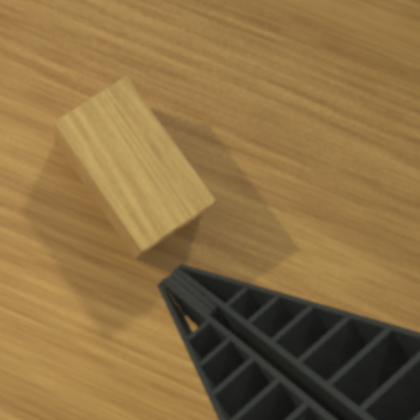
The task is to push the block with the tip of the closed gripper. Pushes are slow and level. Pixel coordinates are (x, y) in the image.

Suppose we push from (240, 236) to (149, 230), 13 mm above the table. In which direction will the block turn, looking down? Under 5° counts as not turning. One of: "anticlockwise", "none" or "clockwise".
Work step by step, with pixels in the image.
In the image, it goes mostly left.
The center of mass is at (130, 169).
The push's line passes below the center of mass.
Pushing left, below the center of mass, turns it clockwise.
Answer: clockwise
